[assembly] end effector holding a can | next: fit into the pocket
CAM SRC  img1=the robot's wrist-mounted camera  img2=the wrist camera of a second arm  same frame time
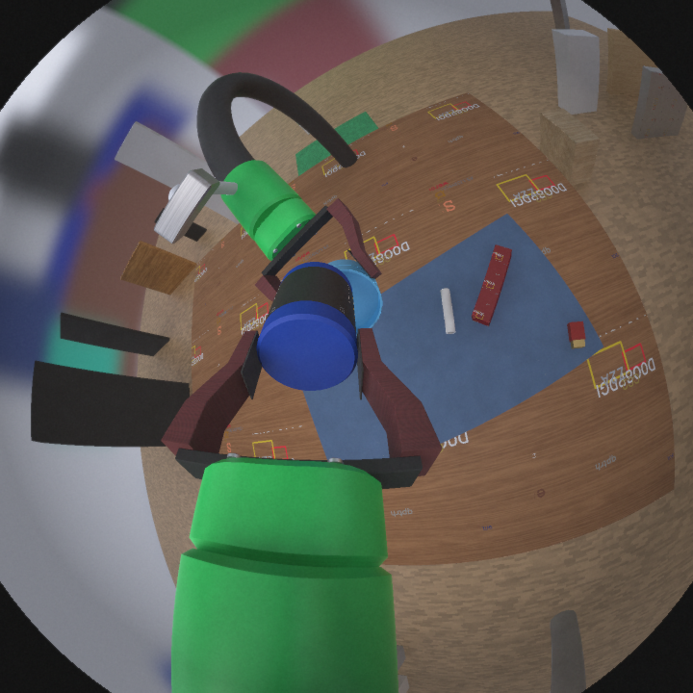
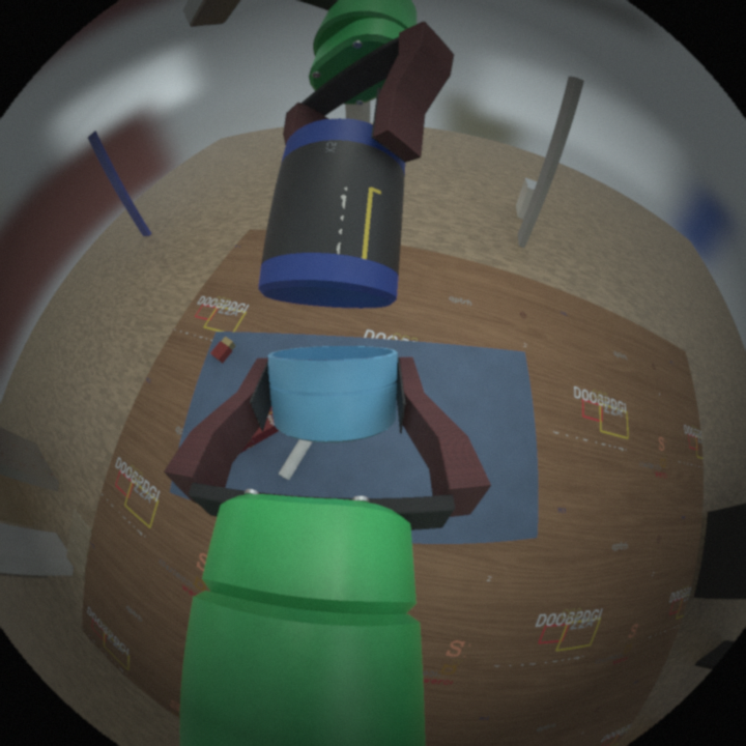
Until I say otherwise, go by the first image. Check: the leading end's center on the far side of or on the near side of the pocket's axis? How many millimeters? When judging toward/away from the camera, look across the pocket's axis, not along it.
19.4 mm to the near side
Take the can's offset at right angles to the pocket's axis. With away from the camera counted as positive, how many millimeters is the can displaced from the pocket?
-19.4 mm
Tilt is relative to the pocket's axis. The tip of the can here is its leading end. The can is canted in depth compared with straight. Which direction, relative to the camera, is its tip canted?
Toward the camera
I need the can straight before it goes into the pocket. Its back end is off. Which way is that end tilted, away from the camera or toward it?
Away from the camera.
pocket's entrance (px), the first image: [344, 306]
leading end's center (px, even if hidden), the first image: [315, 295]
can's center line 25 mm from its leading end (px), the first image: [313, 312]
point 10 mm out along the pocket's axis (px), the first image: [345, 310]
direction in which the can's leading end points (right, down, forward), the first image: [-0.02, -0.64, 0.77]
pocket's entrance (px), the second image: [332, 351]
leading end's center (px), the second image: [327, 299]
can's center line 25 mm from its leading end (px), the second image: [332, 243]
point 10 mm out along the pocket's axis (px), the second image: [332, 332]
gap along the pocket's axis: 25.1 mm
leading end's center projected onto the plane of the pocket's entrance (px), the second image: [327, 359]
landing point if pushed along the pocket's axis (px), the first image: [318, 284]
